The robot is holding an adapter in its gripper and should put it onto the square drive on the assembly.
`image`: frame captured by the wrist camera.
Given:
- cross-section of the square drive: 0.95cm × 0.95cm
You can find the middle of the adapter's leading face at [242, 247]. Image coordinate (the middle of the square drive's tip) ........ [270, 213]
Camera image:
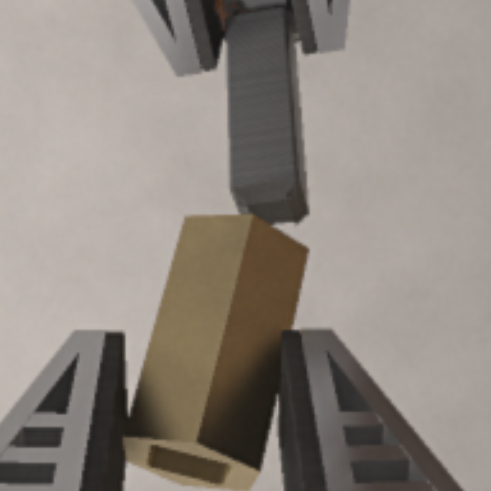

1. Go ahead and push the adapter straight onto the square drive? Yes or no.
No. Swing the adapter's back end 14° right and 3° to the near side, pivoting on its leading end. Twist it 21° counterclockwise, as seen from its back end. Shift the adapter 4.0 mm right and 0.9 mm to the near side. Then push it straight on.
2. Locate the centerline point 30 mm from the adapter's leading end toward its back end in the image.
[189, 458]
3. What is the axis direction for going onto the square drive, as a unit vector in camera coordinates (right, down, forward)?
[0.00, -0.83, 0.56]
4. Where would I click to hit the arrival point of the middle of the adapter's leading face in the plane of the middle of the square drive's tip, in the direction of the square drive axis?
[241, 218]
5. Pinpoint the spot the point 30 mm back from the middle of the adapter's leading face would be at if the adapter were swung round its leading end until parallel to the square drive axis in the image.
[248, 458]
